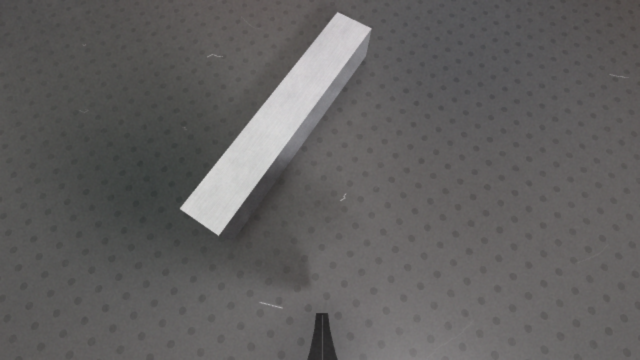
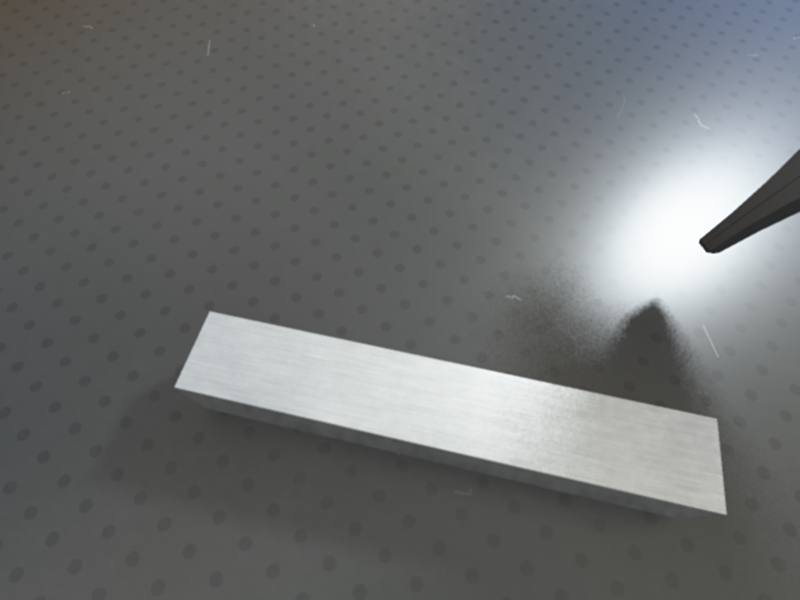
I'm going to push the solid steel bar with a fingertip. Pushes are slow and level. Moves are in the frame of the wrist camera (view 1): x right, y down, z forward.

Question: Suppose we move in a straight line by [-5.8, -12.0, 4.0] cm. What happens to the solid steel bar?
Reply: It slides, and turns clockwise by about 35° (seen from above).

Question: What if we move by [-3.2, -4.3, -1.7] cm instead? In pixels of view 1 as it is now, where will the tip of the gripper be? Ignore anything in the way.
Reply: [251, 242]
